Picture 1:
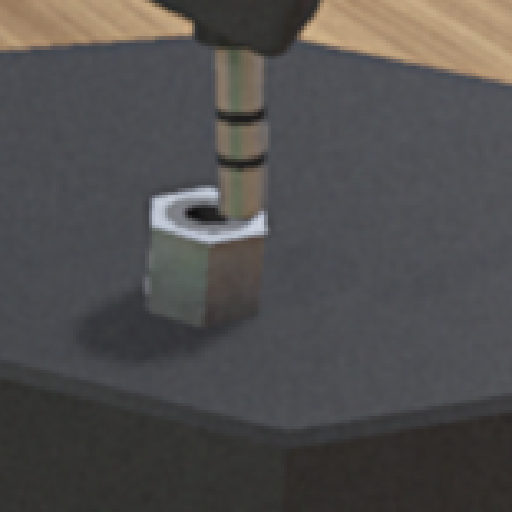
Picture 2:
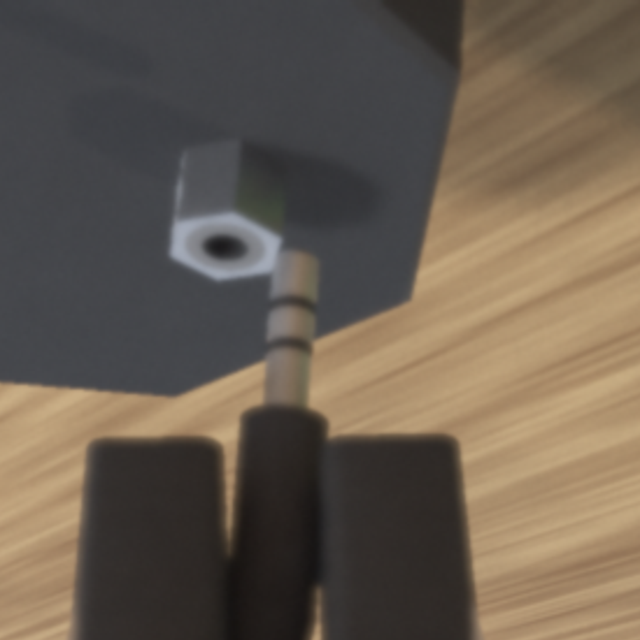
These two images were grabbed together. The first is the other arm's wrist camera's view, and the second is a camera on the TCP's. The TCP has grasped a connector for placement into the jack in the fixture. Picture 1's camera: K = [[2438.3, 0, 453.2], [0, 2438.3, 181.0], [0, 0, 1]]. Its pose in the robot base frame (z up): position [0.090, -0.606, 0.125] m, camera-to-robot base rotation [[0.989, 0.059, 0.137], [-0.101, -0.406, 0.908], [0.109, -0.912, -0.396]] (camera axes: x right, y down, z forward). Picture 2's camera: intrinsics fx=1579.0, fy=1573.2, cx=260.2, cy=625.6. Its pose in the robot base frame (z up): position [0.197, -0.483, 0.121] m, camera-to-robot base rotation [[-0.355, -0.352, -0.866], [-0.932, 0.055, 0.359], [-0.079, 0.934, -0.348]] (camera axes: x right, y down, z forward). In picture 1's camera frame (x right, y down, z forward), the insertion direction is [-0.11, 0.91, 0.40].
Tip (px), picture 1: (242, 214)
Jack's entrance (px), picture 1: (208, 215)
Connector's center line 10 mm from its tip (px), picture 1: (240, 87)
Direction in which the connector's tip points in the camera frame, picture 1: [-0.02, 0.92, 0.38]
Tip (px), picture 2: (296, 256)
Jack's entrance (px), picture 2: (225, 247)
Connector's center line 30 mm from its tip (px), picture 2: (269, 622)
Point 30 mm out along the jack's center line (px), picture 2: (190, 583)
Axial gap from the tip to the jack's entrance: 3.5 mm
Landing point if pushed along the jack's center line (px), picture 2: (299, 219)
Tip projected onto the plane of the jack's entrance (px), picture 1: (238, 257)
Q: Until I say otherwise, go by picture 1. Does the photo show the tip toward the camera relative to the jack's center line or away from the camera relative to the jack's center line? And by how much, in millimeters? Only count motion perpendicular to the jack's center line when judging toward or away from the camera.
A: Toward, 7.2 mm
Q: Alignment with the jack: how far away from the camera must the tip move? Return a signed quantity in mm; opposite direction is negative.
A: 7.2
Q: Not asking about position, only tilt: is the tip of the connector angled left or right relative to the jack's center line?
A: Right
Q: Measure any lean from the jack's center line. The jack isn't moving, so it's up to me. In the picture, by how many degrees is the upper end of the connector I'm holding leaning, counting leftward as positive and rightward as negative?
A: 5°
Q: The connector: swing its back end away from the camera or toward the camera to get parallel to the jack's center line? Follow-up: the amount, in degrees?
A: Toward, 1 degree
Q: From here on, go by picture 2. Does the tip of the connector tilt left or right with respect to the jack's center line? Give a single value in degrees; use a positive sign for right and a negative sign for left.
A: -1
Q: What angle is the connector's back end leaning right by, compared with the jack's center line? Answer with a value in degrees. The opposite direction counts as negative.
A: 1
